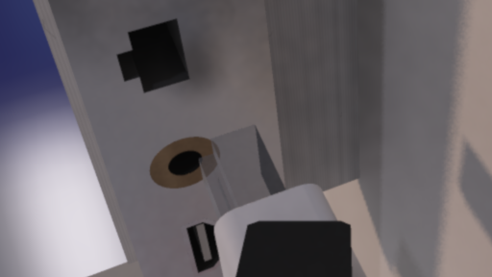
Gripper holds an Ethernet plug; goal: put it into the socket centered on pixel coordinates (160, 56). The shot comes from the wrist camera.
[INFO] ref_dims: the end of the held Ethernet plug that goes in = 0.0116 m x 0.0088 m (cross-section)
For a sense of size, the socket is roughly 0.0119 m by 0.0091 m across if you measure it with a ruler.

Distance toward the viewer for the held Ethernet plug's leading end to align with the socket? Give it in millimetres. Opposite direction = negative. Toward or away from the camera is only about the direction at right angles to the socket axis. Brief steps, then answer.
Leading end at [236, 156], socket at [160, 56]
Gap along the axis ≈ 10.7 mm
Pushed straight in, it lands at [215, 108]
Its miss has a component of 68.9 px away from the viewer
Scale that way ≈ 4.78 px/mm
Offset = 68.9 / 4.78 = 14.4 mm
Answer: 14.4
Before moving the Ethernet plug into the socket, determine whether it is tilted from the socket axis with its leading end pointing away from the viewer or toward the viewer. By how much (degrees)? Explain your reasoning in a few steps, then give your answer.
Leading end at [236, 156]
10 mm back along its center line: [258, 207]
If it were straight, that would be at [258, 206]
The difference has a component of 0.9 px away from the viewer
At about 4.27 px/mm, that's 0.9 / 4.27 = 0.2 mm
Its back end leans asin(0.2 / 10) = 1° that way, so its leading end points toward the viewer
Answer: Toward, 1°
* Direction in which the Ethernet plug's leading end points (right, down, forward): [-0.42, -0.61, 0.67]
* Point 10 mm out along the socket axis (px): [178, 102]
